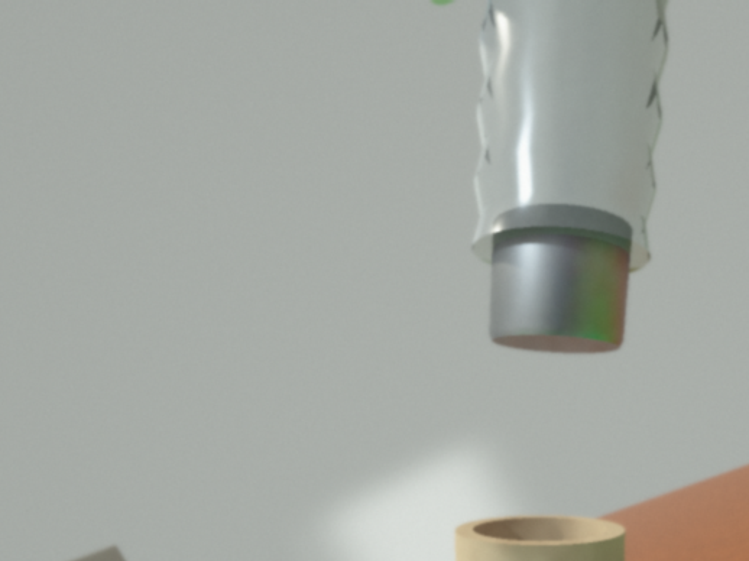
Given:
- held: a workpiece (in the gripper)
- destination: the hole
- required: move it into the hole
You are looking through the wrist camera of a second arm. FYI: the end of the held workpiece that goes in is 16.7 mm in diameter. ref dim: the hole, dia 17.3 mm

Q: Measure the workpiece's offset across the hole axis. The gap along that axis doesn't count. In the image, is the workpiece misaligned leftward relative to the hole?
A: No
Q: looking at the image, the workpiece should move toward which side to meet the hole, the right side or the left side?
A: the left side
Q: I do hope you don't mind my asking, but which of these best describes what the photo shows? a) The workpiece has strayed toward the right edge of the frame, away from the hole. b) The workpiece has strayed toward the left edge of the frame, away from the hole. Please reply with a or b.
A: a
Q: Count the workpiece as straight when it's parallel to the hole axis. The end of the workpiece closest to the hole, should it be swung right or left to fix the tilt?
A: It should be swung right.
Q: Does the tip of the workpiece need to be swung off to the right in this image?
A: Yes.
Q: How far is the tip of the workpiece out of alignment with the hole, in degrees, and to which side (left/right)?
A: 3 degrees, left
